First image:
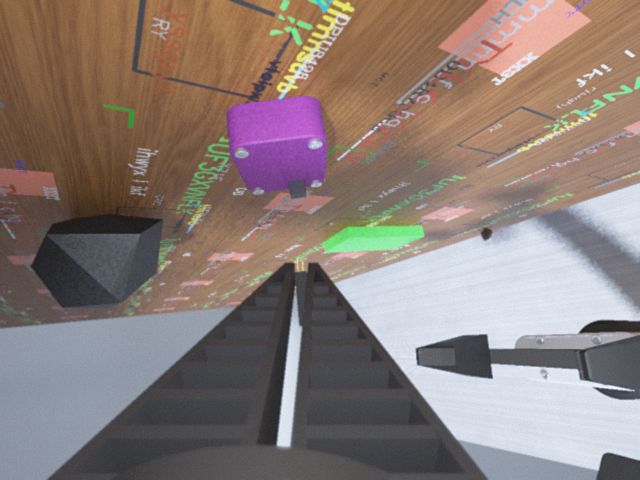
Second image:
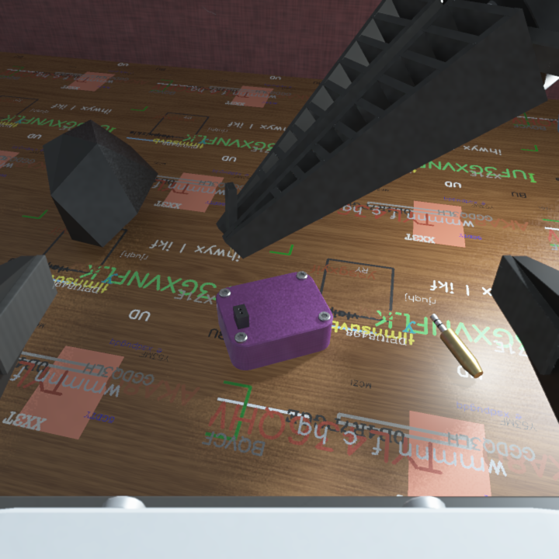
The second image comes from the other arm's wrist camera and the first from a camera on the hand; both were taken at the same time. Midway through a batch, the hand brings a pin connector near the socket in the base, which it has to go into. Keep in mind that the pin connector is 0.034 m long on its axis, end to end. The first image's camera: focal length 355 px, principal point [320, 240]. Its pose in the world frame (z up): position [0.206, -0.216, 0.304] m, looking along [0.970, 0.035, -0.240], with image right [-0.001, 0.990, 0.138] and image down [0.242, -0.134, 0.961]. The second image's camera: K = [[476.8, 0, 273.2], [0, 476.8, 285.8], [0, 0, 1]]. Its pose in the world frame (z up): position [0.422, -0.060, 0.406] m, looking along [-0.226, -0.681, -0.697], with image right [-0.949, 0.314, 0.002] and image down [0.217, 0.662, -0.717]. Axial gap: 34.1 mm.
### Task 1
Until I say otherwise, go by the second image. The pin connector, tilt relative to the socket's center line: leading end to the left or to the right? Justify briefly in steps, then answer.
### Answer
Leading end at [231, 254]
30 mm back along its center line: [230, 195]
If it were straight, that would be at [227, 197]
The difference has a component of 3.8 px to the right
At about 2.47 px/mm, that's 3.8 / 2.47 = 1.5 mm
Its tail end leans asin(1.5 / 30) = 3° that way, so its leading end points to the left
Final answer: left
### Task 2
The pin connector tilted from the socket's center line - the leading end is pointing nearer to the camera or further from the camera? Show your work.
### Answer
If it were straight, the pin connector would be seen about 50° from end-on
It's seen about 53° from end-on
Its tail end leans 53 - 50 = 3° further from the camera, so its leading end points nearer to the camera
Final answer: nearer
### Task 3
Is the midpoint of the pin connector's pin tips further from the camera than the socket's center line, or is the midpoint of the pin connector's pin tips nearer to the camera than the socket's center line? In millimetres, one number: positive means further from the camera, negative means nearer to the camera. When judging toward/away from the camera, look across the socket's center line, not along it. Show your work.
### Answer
The second image: leading end at [231, 254], socket at [240, 311]
The first image: leading end at [299, 258], socket at [298, 196]
Let g be the gap along the axis, d the offset away from the second image's camera, and s the offset to the right in the second image
s ≈ -2.4 mm
In the second image it looks 25.8 mm out along the axis: 0.68 g + 0.73 d + 0.01 s = 25.8
In the first image it looks 32.3 mm out along the axis: 0.93 g - 0.07 d - 0.36 s = 32.3
Solving: g = 34.1 mm, d = 3.6 mm
Final answer: 3.6
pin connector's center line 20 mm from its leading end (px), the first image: [302, 296]
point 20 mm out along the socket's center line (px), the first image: [303, 231]
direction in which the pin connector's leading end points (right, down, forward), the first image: [-0.10, -0.95, 0.30]
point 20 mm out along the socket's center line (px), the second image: [238, 281]
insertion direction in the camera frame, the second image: [0.00, 0.72, 0.70]
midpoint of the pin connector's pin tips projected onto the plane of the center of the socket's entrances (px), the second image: [235, 306]
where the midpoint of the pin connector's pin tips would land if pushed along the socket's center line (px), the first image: [291, 198]
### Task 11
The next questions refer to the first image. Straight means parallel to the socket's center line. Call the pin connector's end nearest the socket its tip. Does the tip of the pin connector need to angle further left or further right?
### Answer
Further left
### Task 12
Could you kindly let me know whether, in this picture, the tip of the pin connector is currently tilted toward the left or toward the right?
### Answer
The tip is tilted toward the right.
